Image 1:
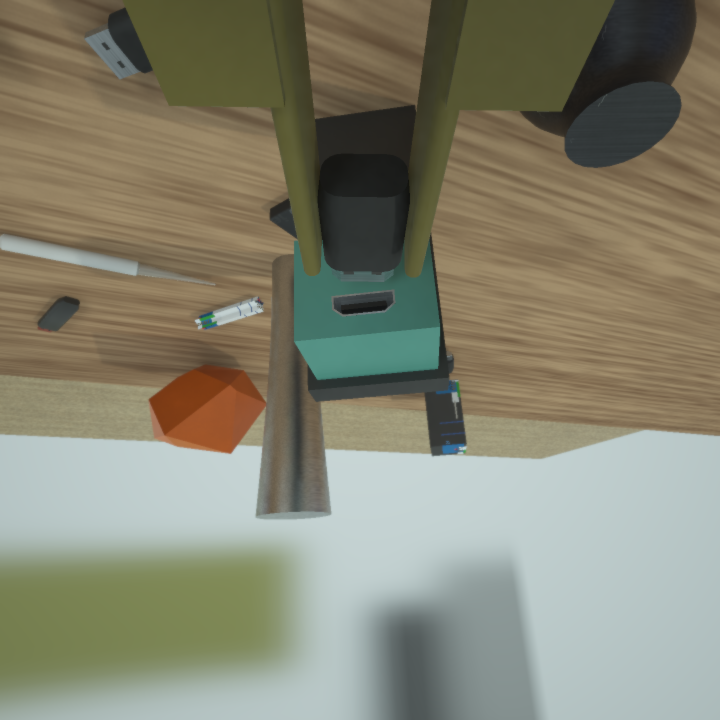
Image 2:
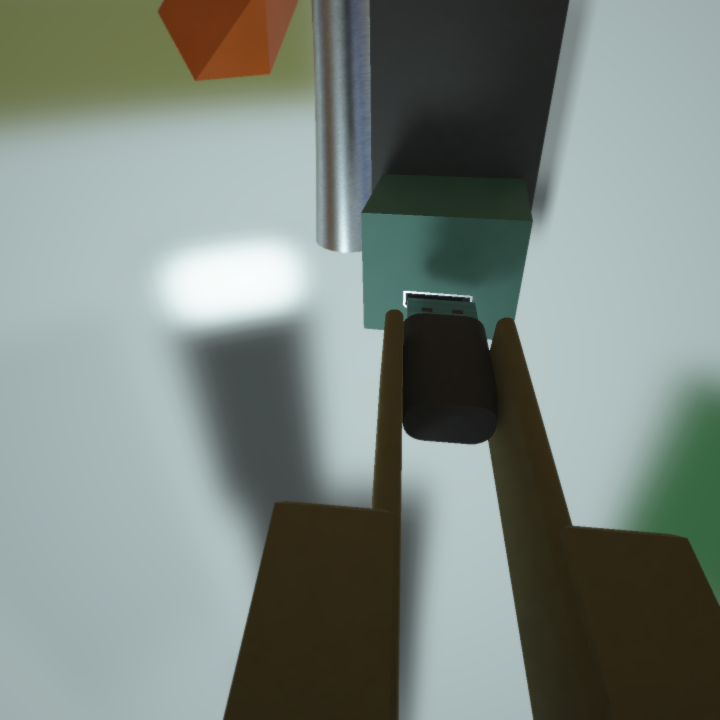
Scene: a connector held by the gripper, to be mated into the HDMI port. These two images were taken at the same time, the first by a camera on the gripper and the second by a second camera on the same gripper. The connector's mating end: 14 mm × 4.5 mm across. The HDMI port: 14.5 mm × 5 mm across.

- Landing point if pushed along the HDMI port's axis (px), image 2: [442, 290]
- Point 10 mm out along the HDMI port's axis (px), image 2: [433, 328]
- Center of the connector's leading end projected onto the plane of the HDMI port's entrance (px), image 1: [366, 290]
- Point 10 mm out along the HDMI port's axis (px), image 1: [358, 282]
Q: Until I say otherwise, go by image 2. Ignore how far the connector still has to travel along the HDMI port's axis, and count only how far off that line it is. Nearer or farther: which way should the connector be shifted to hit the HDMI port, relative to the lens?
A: Farther
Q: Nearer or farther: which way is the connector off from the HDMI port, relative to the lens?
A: Nearer
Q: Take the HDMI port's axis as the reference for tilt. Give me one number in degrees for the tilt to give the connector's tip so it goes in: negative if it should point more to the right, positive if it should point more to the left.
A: -7°
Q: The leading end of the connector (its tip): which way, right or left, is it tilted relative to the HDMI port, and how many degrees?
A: Left, 7°
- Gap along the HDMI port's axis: 7.7 mm
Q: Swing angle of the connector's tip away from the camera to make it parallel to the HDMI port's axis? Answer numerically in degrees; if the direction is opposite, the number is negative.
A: +3
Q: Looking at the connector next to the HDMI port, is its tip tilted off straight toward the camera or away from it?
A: Its tip is tilted off toward the camera.
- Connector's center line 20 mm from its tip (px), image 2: [445, 369]
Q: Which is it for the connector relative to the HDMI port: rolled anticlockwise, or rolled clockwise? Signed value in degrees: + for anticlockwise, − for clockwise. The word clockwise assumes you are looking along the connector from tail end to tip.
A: -4
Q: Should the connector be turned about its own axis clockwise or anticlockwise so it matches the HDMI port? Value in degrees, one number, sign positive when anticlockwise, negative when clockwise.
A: +4
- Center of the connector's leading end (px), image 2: [439, 308]
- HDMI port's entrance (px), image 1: [363, 303]
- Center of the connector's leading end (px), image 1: [362, 273]
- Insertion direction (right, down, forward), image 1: [0.12, 0.37, 0.92]
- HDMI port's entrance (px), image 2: [436, 304]
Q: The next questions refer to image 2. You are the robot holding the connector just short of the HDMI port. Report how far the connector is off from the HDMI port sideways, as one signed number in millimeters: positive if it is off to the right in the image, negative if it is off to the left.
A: +0.7 mm
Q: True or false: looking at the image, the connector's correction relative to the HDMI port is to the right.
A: False
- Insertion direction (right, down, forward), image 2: [0.20, -0.58, 0.79]
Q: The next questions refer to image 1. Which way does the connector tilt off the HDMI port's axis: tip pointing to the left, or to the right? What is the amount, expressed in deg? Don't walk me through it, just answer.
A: Left, 7°
